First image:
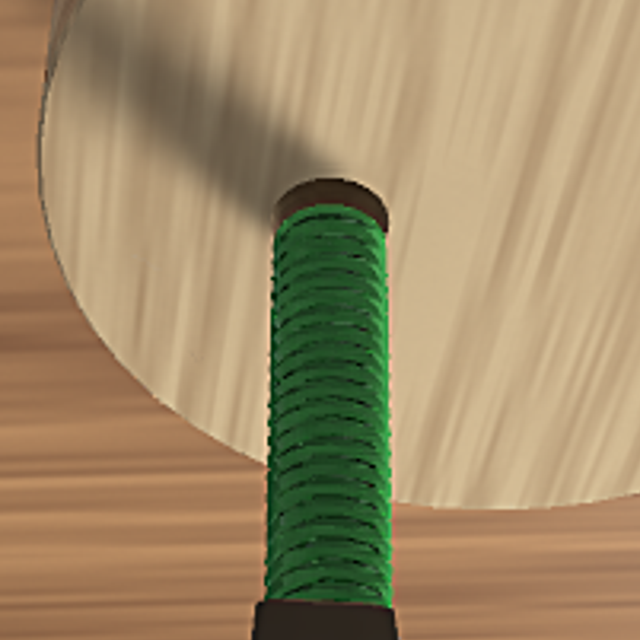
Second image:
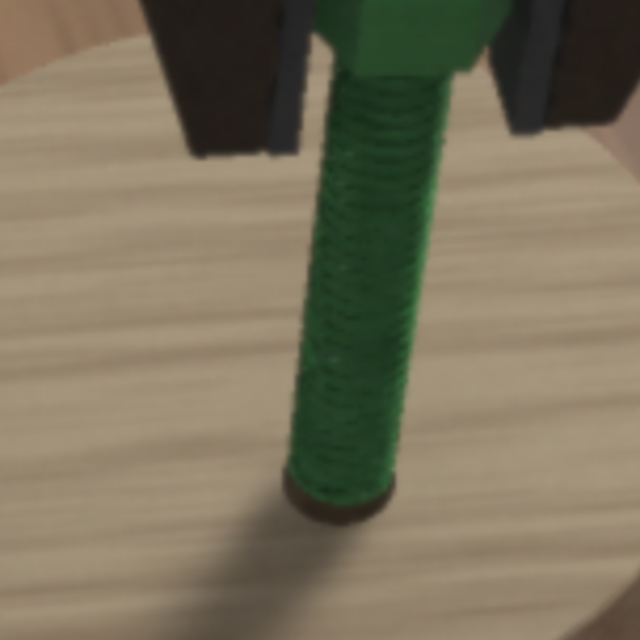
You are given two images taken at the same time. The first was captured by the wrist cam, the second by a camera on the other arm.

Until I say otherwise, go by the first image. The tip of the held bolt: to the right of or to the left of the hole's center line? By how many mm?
0.0 mm
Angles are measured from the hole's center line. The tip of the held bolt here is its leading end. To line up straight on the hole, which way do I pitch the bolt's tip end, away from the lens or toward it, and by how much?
Away from the lens, 3.0°
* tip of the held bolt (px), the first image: (329, 242)
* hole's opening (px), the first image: (329, 223)
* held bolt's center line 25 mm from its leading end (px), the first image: (328, 538)
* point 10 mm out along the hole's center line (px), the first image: (330, 327)
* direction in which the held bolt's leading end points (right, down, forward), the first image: [0.00, -0.84, 0.54]
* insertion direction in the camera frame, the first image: [-0.01, -0.81, 0.58]
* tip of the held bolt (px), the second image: (340, 464)
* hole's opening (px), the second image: (338, 479)
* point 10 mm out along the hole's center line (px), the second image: (342, 391)
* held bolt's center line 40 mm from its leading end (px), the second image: (392, 75)
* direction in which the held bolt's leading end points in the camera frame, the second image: [-0.06, 0.70, 0.71]
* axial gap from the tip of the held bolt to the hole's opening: 1.8 mm
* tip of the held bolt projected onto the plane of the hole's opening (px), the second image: (339, 479)
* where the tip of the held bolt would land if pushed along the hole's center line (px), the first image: (329, 224)
